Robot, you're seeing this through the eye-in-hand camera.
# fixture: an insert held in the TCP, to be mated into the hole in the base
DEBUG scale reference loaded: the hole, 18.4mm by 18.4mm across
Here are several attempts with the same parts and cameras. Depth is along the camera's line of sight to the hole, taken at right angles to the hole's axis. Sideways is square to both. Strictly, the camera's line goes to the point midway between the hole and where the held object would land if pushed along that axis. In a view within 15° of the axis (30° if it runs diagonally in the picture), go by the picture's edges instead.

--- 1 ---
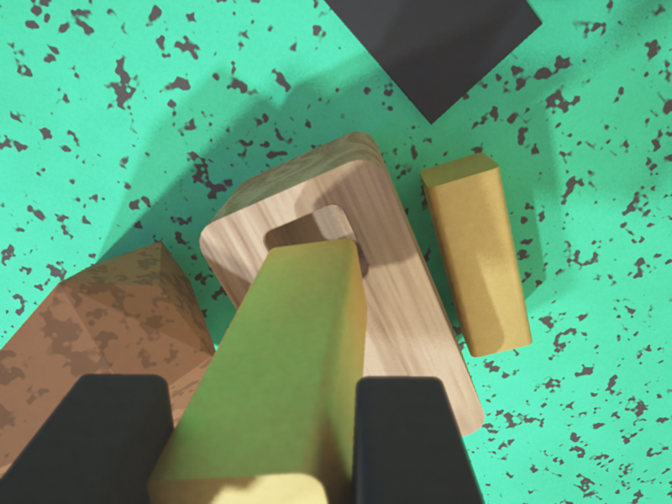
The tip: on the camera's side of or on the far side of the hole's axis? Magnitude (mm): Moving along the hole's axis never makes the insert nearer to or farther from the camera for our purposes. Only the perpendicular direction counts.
1.5 mm to the far side
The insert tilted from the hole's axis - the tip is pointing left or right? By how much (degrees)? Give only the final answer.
4 deg right
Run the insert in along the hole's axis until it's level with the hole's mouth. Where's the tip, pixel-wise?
[321, 261]

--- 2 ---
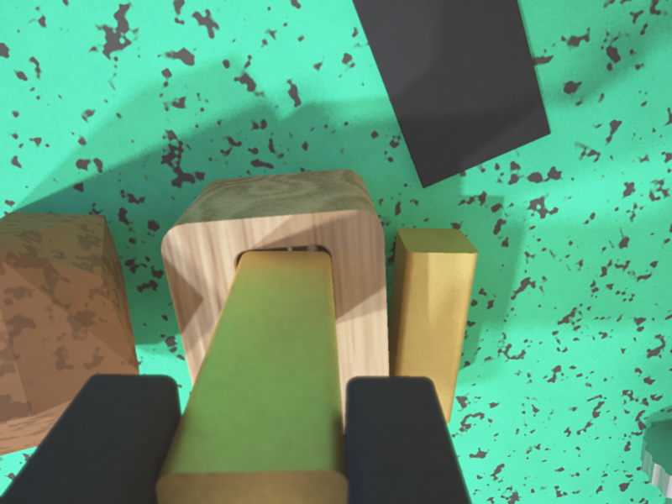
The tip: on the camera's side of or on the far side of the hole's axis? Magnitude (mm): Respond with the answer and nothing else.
0.1 mm to the far side
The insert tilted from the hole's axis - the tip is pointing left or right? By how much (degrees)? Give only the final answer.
0 deg
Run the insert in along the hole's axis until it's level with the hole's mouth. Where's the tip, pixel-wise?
[286, 291]

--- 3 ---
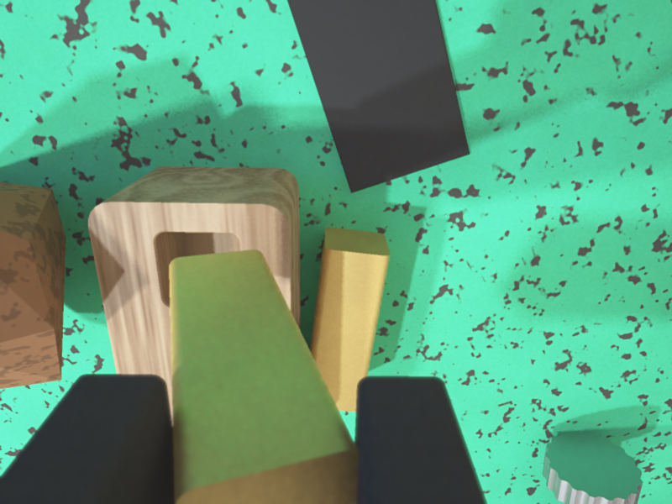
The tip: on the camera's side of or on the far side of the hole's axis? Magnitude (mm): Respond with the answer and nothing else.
4.9 mm to the camera's side
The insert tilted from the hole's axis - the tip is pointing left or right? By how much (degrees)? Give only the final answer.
16 deg left
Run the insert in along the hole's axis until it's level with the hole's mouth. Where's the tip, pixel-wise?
[233, 266]

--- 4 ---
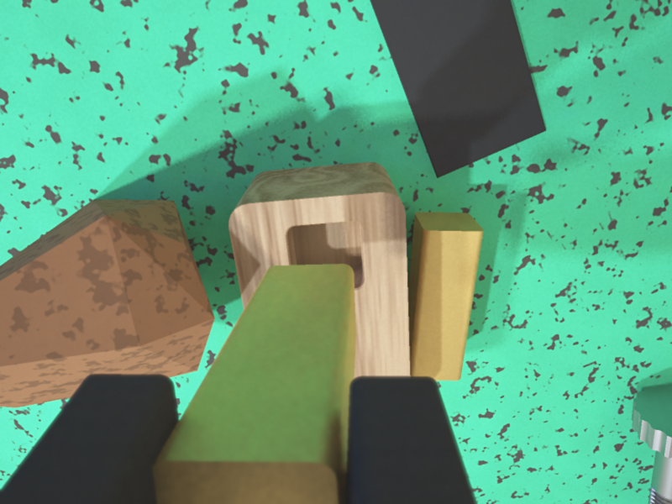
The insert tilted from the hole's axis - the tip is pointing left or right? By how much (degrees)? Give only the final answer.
5 deg right
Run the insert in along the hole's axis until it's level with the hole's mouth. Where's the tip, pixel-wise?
[315, 258]

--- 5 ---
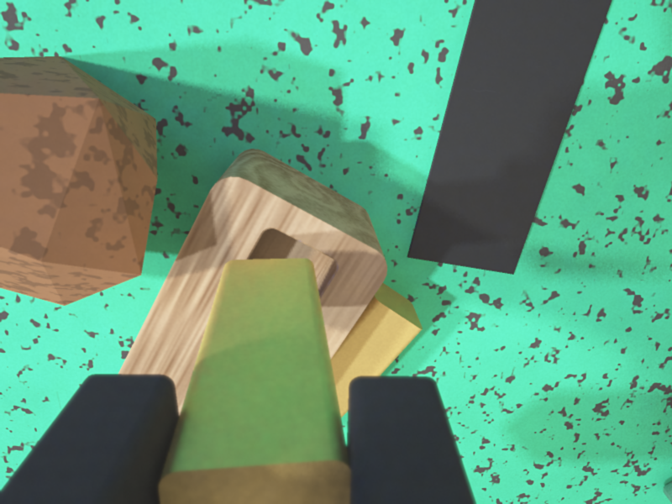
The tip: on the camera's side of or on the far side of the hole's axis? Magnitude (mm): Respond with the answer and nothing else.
0.3 mm to the camera's side
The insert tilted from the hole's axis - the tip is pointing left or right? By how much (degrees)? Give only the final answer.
3 deg left
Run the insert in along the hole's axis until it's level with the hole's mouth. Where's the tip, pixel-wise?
[274, 275]
